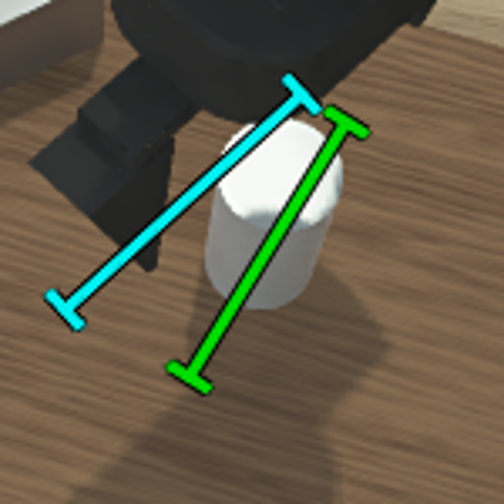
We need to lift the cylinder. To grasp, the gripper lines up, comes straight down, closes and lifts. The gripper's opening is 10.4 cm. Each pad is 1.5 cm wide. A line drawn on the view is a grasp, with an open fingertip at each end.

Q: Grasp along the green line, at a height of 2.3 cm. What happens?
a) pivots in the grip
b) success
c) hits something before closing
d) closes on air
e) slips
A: b
